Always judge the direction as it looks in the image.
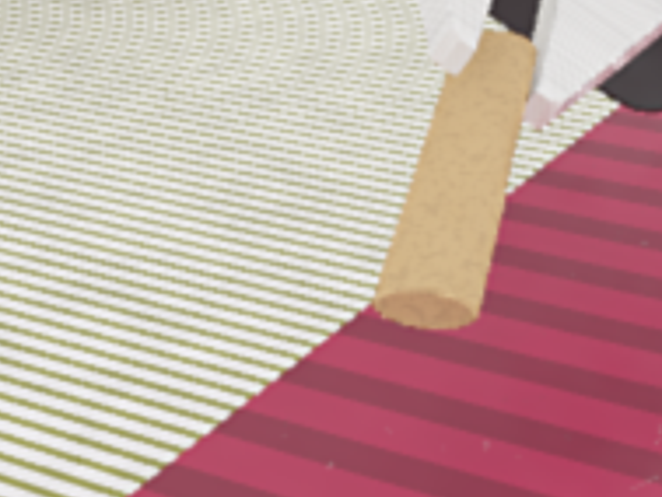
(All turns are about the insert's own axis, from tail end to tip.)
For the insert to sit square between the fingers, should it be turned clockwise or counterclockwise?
clockwise
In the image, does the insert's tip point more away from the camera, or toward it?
toward
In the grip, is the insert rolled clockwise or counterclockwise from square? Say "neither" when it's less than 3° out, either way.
counterclockwise
